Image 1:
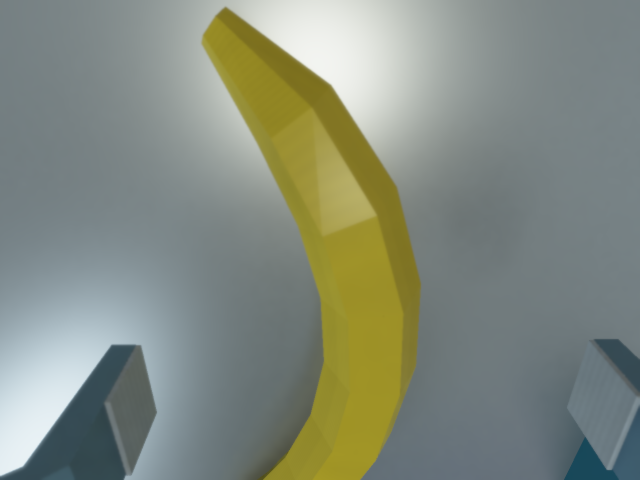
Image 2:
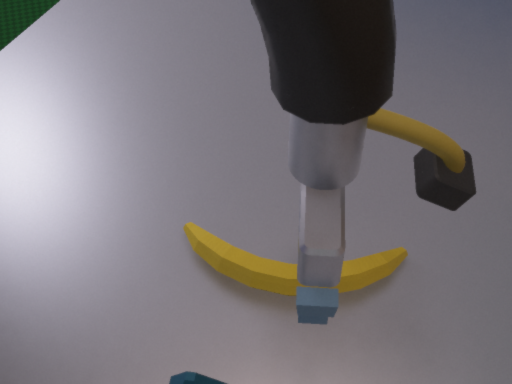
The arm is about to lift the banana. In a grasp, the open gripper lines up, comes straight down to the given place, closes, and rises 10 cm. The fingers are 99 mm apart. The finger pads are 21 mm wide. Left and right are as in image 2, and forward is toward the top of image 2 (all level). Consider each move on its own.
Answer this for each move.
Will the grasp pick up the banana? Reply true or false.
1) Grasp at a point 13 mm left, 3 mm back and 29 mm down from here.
true
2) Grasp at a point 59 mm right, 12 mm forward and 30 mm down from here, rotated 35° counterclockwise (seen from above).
true
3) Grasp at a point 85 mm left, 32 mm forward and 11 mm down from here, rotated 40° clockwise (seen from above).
false
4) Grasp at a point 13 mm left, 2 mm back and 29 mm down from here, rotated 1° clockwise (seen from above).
true
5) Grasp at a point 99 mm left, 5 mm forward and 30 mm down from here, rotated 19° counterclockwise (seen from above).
false
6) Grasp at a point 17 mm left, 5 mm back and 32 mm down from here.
true
